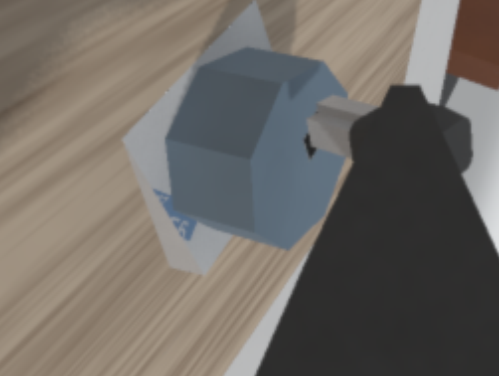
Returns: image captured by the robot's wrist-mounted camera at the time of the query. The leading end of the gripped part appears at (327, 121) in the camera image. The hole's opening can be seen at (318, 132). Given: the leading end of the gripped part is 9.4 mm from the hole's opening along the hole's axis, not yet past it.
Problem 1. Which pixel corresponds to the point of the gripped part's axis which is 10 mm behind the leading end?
(361, 131)
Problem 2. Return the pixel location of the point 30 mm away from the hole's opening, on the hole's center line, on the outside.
(431, 157)
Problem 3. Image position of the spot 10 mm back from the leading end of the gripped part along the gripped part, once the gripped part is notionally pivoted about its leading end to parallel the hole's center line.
(368, 130)
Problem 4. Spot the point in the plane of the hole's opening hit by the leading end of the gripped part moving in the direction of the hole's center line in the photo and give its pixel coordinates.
(290, 113)
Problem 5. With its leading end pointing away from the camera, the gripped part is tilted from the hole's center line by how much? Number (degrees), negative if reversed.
17
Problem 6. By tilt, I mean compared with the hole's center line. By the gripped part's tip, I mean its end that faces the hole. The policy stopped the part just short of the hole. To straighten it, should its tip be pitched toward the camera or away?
Its tip should be pitched toward the camera.
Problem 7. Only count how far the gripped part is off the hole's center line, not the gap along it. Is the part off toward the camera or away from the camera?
toward the camera
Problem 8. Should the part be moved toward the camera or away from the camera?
away from the camera
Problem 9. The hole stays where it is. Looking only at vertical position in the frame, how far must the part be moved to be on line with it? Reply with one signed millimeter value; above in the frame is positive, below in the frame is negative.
-2.9 mm
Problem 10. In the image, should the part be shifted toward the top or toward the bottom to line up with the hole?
Toward the bottom
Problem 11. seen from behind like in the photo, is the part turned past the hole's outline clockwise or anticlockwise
clockwise
